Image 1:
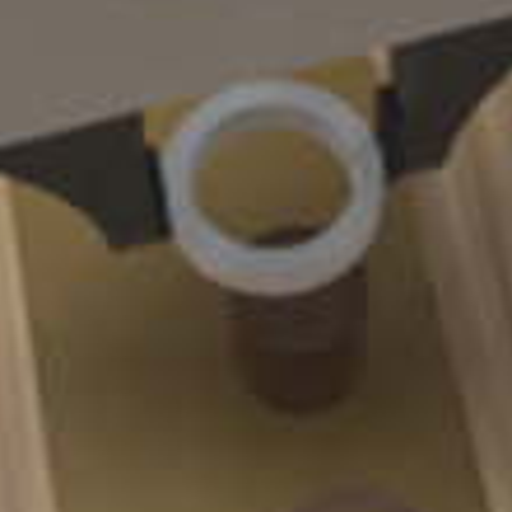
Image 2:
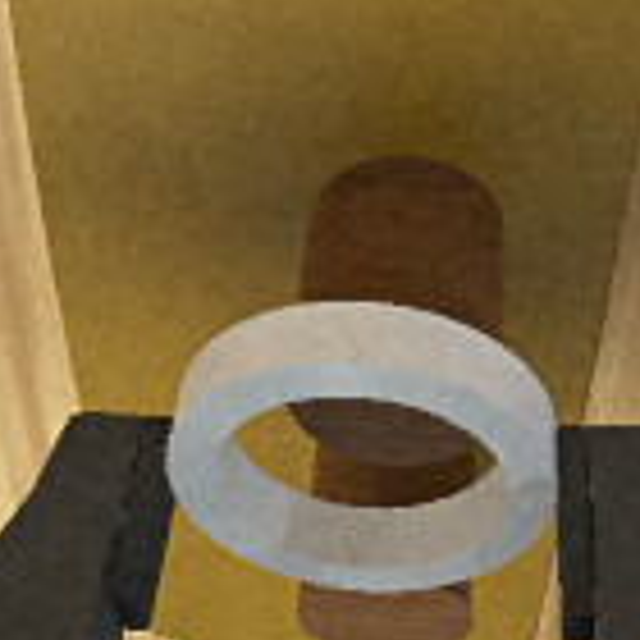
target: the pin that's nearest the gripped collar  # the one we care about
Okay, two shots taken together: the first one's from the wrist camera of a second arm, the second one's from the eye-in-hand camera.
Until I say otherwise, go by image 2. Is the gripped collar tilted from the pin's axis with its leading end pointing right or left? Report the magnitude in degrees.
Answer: right, 0.1°
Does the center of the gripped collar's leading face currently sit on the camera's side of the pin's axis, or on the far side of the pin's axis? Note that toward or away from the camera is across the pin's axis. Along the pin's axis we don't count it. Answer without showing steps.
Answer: camera's side
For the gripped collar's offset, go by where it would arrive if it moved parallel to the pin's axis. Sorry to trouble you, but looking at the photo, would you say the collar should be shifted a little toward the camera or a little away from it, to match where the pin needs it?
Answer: away
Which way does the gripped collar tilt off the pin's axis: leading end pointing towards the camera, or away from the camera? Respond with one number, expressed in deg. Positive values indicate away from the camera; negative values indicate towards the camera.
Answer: 0.4
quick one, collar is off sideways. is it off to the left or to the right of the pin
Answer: to the left
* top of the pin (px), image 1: (298, 287)
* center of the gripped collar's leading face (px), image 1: (272, 197)
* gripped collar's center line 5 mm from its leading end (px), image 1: (272, 177)
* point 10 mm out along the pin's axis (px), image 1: (298, 250)
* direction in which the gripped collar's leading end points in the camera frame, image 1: [0.07, 0.45, 0.89]
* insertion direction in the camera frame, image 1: [0.07, 0.44, 0.90]
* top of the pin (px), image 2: (393, 400)
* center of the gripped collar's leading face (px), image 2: (366, 427)
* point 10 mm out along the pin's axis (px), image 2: (385, 503)
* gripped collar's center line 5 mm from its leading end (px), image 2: (360, 485)
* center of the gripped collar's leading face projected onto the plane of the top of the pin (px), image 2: (375, 332)
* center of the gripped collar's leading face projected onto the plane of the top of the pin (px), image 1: (273, 233)
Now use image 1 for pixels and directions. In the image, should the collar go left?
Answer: No
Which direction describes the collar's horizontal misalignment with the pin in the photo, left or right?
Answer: Left
